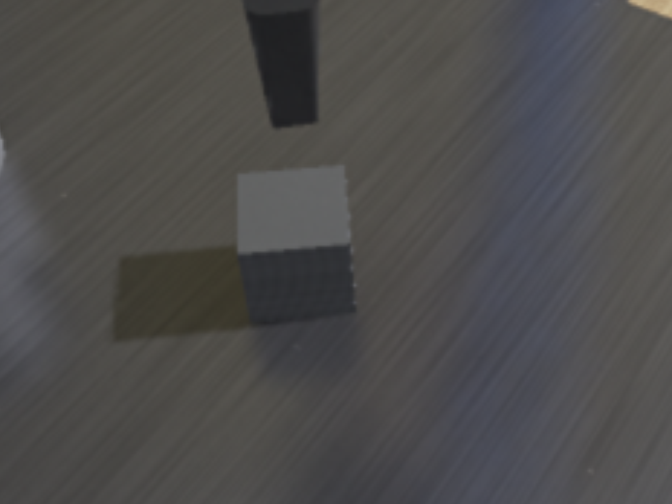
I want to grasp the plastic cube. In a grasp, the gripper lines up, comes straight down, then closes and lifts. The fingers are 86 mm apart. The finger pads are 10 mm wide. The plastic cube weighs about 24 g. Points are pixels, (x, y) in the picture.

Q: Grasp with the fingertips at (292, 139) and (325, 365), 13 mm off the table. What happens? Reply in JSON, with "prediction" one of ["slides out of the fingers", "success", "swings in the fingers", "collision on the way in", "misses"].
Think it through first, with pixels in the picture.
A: Way in: clear.
The fingers overlap it by 17 mm from their tips.
Width at the pads: 29 mm
Once gripped, the pads press on it head-on.
Weight: about 24 g
Center of mass: (297, 243), 3 mm horizontally from the middle of where it's gripped
The pads can hold that.
Answer: {"prediction": "success"}
